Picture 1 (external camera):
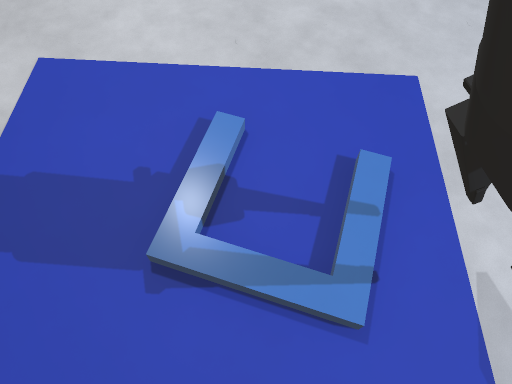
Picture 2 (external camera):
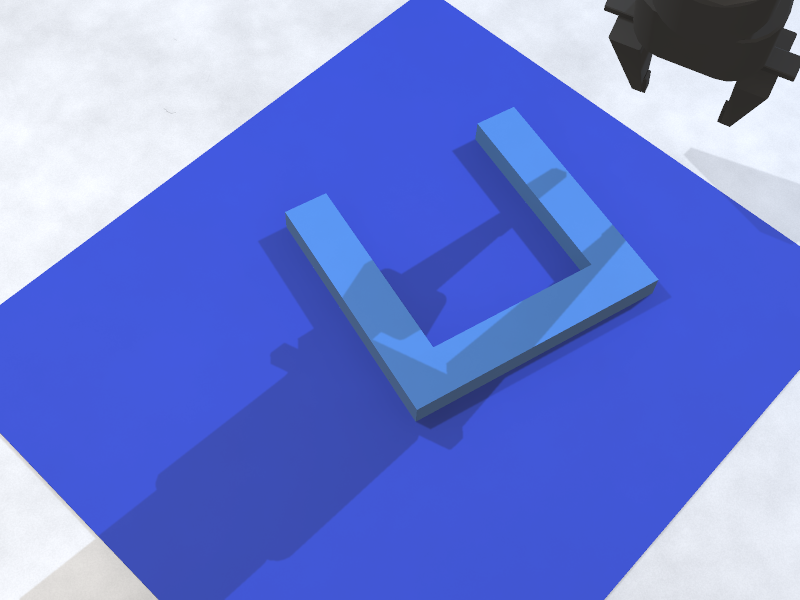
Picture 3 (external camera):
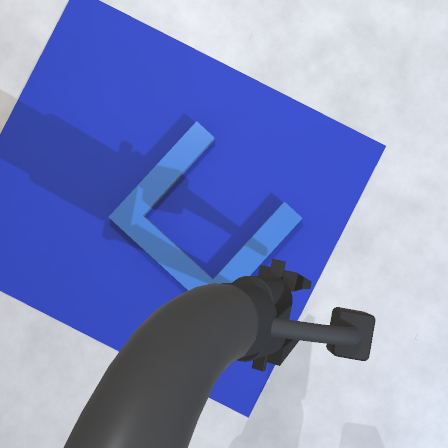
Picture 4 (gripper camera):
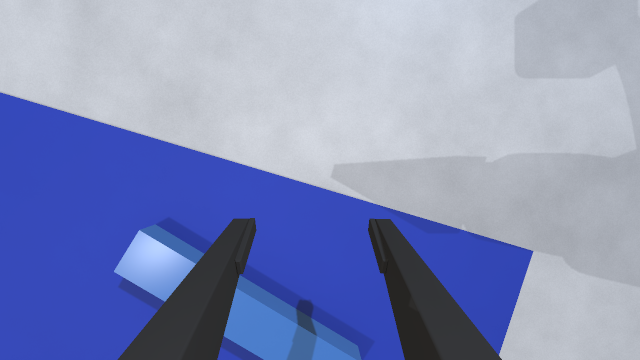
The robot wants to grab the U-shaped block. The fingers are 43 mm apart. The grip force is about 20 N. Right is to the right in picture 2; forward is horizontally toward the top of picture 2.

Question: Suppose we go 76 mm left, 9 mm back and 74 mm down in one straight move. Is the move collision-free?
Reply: No.
